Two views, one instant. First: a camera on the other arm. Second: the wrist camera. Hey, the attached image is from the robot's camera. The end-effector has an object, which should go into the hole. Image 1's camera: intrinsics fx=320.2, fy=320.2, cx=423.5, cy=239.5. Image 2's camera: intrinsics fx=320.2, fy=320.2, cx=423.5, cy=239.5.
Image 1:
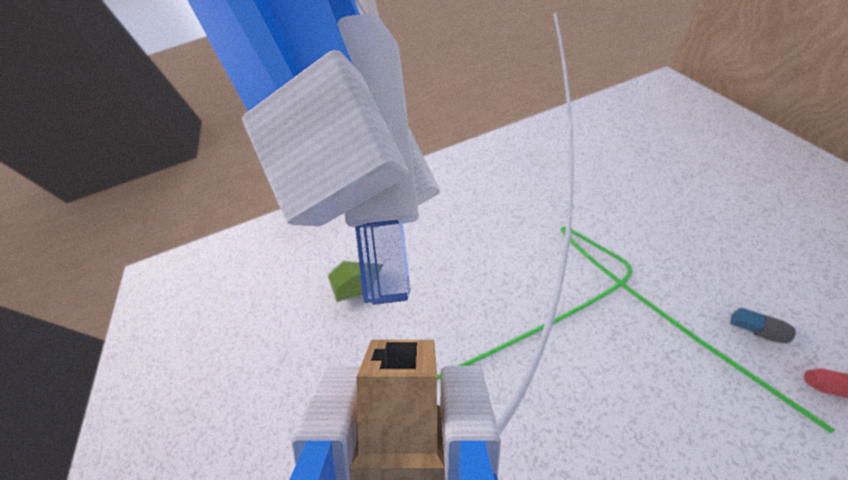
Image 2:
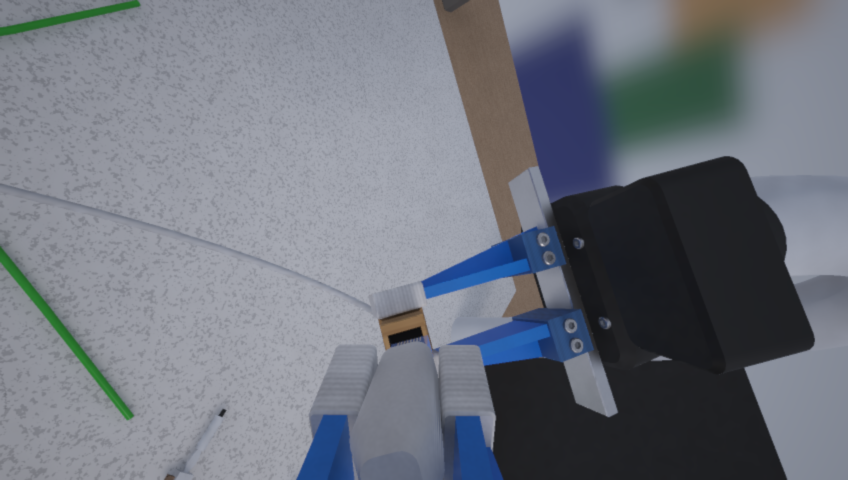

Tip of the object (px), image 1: (393, 297)
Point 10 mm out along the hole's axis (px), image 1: (399, 307)
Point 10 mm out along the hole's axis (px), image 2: (407, 345)
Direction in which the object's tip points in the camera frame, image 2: [0.01, 0.00, 1.00]
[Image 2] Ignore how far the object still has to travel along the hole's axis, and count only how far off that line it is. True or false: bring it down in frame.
False
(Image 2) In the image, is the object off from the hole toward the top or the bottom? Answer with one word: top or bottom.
bottom
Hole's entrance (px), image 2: (406, 340)
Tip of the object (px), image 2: (412, 349)
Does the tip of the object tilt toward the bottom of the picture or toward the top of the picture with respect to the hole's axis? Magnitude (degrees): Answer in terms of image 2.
Up, 8.6°
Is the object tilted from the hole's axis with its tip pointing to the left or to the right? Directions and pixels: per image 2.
Right
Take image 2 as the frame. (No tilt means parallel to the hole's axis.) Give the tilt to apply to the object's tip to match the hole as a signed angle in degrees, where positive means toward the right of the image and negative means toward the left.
-5.6°
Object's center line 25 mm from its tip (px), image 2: (406, 387)
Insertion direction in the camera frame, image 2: [-0.08, 0.15, 0.99]
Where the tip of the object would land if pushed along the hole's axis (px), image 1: (394, 356)
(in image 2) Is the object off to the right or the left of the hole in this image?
The right
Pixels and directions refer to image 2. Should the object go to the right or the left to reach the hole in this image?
The left
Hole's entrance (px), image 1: (399, 354)
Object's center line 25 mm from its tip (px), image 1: (378, 174)
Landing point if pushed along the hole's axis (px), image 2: (410, 343)
